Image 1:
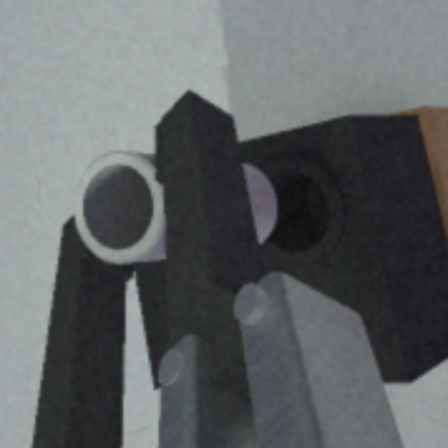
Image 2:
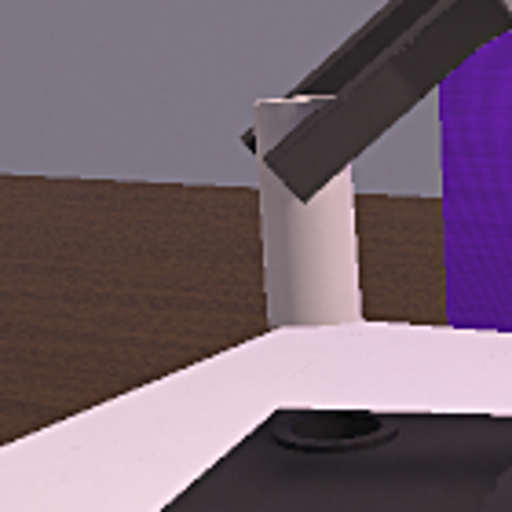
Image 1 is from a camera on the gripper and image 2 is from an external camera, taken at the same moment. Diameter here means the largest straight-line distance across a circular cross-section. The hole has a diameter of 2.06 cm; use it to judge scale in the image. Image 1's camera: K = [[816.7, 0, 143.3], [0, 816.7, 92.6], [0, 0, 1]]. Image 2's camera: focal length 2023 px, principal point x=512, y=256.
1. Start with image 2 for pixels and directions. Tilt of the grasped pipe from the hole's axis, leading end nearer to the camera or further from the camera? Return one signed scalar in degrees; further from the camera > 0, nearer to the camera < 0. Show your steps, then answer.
If it were straight, the grasped pipe would be seen about 77° from end-on
It's seen about 85° from end-on
Its back end leans 85 - 77 = 8° further from the camera, so its leading end points nearer to the camera
Answer: -8

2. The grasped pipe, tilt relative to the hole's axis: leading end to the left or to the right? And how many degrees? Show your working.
Leading end at x=315, y=323
30 mm back along its center line: x=305, y=187
If it were straight, that would be at x=308, y=188
The difference has a component of 2.6 px to the left
At about 4.6 px/mm, that's 2.6 / 4.6 = 0.6 mm
Its back end leans asin(0.6 / 30) = 1° that way, so its leading end points to the right
Answer: 1° right
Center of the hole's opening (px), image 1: x=292, y=211
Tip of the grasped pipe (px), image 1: x=236, y=206
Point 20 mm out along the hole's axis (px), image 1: x=250, y=219
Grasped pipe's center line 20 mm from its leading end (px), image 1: x=194, y=206
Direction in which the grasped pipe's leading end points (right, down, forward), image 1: [0.53, 0.12, 0.84]
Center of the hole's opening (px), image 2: x=335, y=426
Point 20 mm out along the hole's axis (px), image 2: x=331, y=339
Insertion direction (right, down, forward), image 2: [0.03, 0.98, 0.20]
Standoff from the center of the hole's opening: 23.8 mm
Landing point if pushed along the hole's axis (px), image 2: x=320, y=427
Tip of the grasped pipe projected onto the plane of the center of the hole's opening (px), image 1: x=287, y=198

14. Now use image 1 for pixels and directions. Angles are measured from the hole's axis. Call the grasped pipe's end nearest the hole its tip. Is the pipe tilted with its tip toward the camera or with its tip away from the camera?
It's tilted 8° with its tip away from the camera.
